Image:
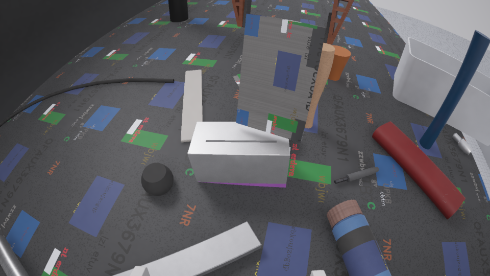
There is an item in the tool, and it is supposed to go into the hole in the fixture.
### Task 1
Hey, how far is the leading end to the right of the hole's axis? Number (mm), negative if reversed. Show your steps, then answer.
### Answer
Leading end at (267, 132), hole at (240, 141)
Gap along the axis ≈ 2.6 mm
Pushed straight in, it lands at (267, 134)
Its miss has a component of 27.1 px to the right
Scale that way ≈ 1.29 px/mm
Offset = 27.1 / 1.29 = 21.0 mm
So: +21.0
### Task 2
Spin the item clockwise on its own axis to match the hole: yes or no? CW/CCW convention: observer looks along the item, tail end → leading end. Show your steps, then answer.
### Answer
Across its leading end, its midline runs from (237, 123) to (299, 142)
Matched to the hole, that would run from (234, 128) to (299, 136)
So it's rolled about 20° clockwise
So: no
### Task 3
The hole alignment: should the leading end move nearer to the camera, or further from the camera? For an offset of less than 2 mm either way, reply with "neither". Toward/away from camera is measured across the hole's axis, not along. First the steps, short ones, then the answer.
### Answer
Leading end at (267, 132), hole at (240, 141)
Gap along the axis ≈ 2.6 mm
Pushed straight in, it lands at (267, 134)
Its miss has a component of 5.6 px further from the camera
Scale that way ≈ 0.92 px/mm
Offset = 5.6 / 0.92 = 6.1 mm
So: nearer
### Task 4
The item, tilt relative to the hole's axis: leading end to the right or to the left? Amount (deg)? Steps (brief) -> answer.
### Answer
Leading end at (267, 132)
50 mm back along its center line: (277, 70)
If it were straight, that would be at (268, 77)
The difference has a component of 10.8 px to the right
At about 1.49 px/mm, that's 10.8 / 1.49 = 7.2 mm
Its tail end leans asin(7.2 / 50) = 8° that way, so its leading end points to the left
So: 8 degrees left
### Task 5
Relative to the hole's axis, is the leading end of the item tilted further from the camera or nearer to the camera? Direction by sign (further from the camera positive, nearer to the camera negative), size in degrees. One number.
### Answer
-12
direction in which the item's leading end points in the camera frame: [-0.09, 0.83, 0.54]
